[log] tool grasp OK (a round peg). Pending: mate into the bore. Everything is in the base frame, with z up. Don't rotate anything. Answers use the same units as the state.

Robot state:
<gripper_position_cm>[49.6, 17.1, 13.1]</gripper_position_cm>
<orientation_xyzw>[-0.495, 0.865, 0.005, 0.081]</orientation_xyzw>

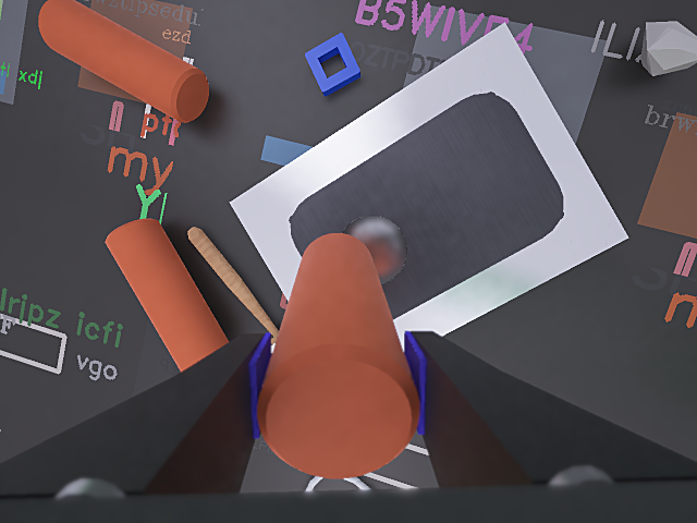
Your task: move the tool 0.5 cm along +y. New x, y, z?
[49.6, 17.6, 13.1]
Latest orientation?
[-0.495, 0.865, 0.005, 0.081]
